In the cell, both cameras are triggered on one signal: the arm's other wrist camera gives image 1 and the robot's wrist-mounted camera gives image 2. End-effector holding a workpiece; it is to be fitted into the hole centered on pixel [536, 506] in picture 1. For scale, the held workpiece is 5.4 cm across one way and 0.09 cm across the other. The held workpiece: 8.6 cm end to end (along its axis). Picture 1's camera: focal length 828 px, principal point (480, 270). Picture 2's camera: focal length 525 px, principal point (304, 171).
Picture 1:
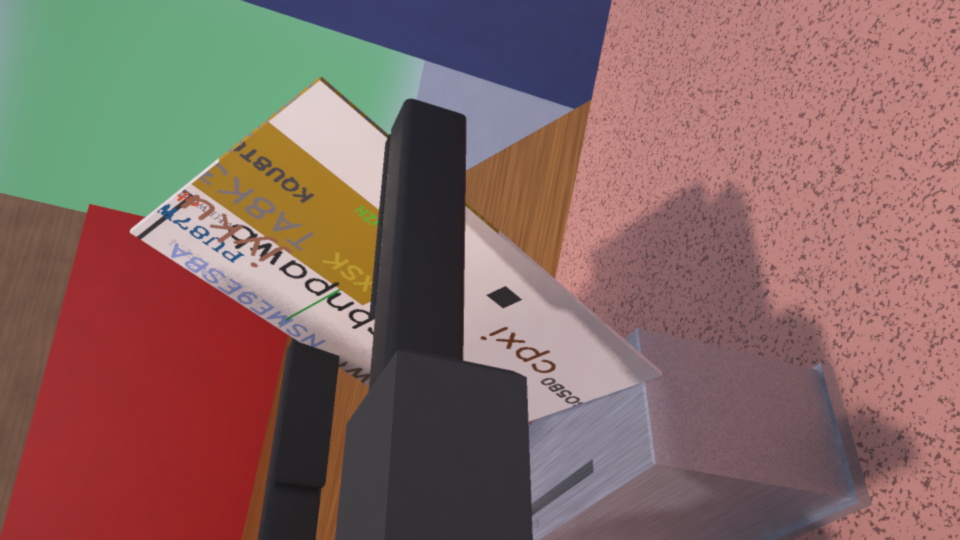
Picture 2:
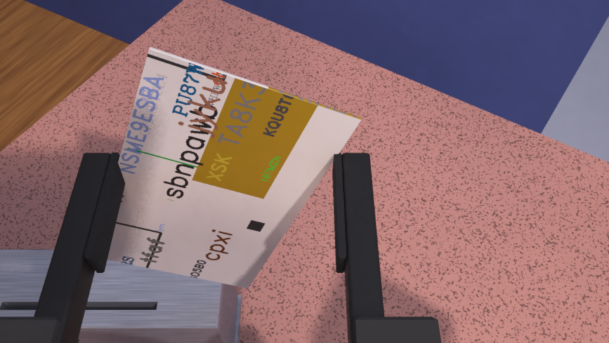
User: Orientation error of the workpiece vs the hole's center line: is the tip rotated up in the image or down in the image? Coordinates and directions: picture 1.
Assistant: Down
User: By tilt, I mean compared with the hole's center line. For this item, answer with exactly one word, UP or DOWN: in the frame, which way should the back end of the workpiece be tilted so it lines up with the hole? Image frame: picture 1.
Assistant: DOWN
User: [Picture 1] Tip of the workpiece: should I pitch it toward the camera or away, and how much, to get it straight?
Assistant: Toward, 19°
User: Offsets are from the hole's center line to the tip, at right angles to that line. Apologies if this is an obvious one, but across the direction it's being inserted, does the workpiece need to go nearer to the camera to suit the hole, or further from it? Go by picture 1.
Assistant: further
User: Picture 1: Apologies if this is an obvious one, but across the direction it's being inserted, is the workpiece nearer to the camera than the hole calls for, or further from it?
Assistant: nearer
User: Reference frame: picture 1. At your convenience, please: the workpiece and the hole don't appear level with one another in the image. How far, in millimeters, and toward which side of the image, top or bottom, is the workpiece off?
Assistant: Toward the top, 21 mm
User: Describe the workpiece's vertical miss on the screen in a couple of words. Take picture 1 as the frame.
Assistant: Too far up
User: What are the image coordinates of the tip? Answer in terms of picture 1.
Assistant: (552, 412)
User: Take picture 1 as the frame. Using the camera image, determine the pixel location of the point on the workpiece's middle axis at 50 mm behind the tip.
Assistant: (379, 284)
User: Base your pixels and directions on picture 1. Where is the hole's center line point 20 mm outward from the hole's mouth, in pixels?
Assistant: (460, 495)
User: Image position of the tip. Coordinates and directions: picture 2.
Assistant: (173, 272)
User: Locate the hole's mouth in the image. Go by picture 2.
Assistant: (78, 305)
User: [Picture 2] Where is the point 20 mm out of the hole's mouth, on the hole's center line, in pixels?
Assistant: (57, 283)
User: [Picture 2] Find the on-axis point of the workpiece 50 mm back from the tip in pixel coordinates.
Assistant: (217, 180)
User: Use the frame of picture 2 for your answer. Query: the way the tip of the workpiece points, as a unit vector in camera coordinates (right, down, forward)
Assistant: [-0.41, 0.65, 0.65]
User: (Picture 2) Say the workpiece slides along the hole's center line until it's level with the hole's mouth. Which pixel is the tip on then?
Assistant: (181, 288)
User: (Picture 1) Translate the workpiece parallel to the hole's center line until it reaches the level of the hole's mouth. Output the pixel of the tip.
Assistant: (608, 422)
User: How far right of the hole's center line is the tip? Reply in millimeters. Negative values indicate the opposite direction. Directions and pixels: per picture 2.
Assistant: 36
